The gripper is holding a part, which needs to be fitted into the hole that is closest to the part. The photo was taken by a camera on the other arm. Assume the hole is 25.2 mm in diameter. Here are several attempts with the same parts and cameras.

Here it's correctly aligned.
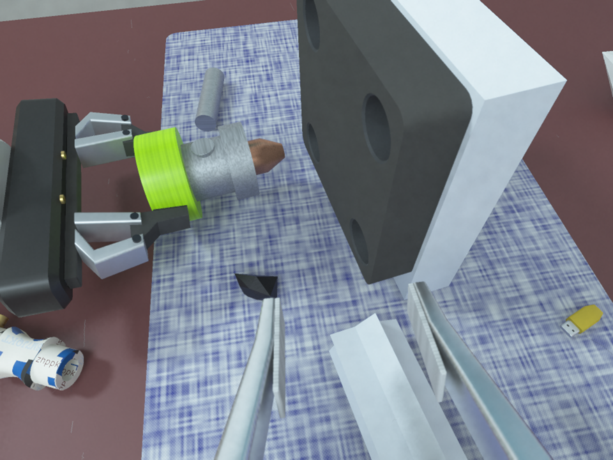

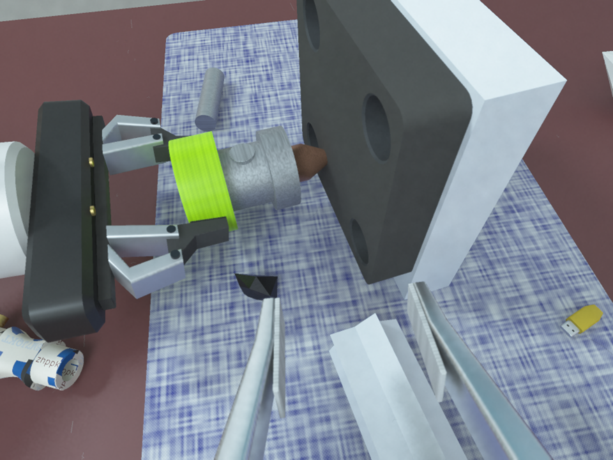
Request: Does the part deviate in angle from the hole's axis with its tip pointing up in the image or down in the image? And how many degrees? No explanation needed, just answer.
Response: 0°

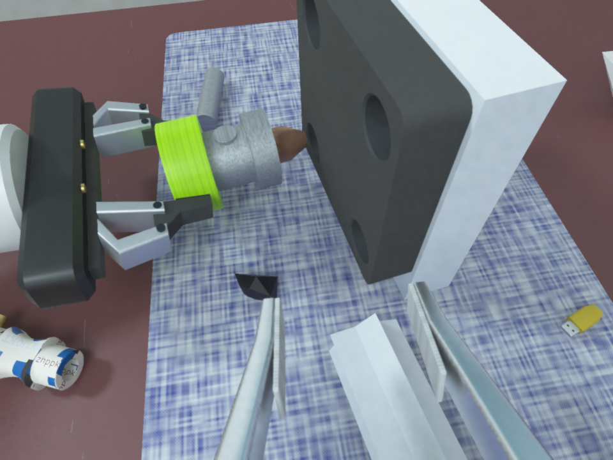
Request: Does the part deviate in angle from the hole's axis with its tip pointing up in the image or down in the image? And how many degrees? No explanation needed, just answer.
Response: Up, 1°

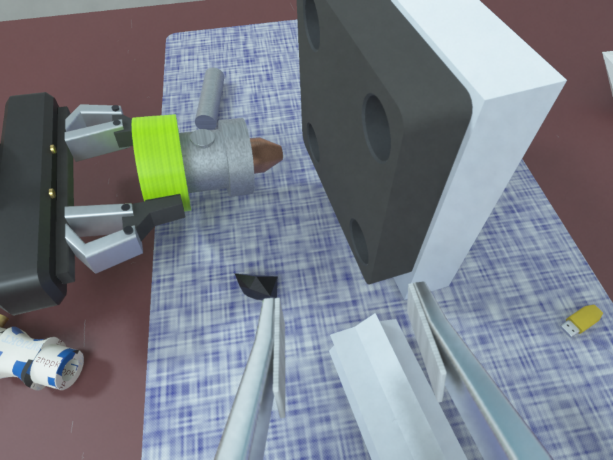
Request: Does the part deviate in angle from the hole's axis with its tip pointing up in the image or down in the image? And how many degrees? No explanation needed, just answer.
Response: Down, 7°

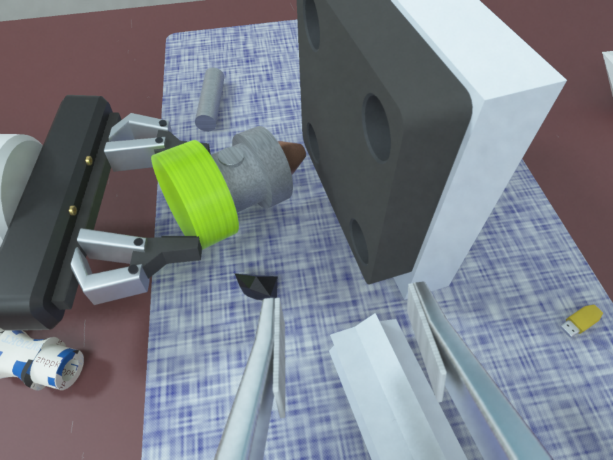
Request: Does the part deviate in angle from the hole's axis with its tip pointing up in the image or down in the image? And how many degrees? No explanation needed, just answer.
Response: Up, 8°

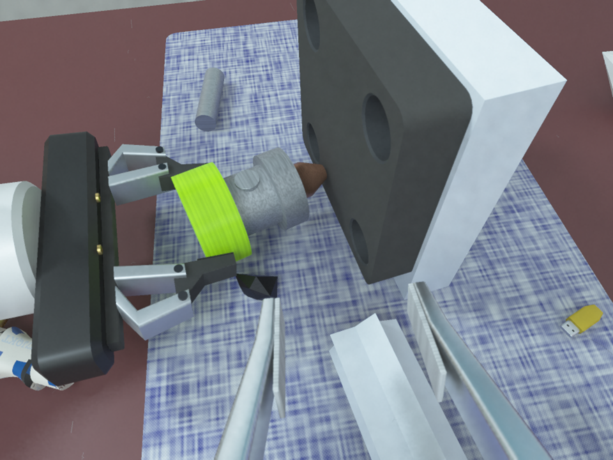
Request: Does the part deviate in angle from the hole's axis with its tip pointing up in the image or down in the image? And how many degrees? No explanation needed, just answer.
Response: Up, 7°

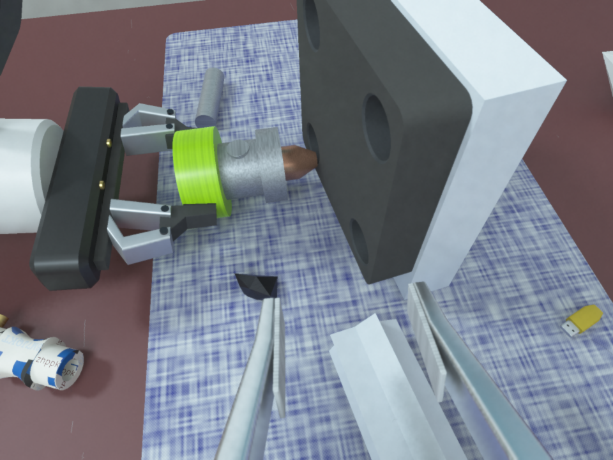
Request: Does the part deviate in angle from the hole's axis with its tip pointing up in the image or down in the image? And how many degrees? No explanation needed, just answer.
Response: Down, 6°

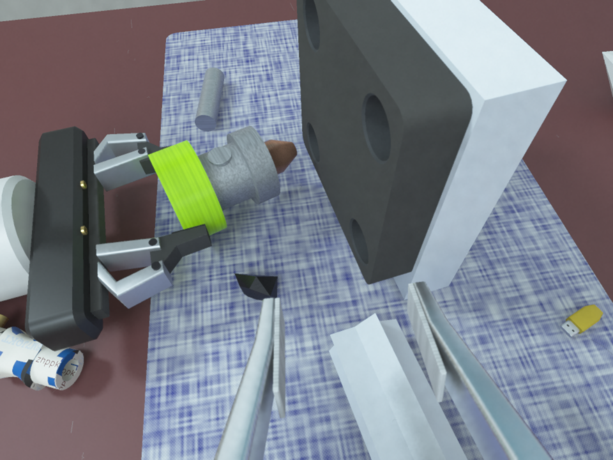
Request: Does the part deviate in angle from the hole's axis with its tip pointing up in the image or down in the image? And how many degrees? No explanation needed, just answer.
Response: Up, 8°
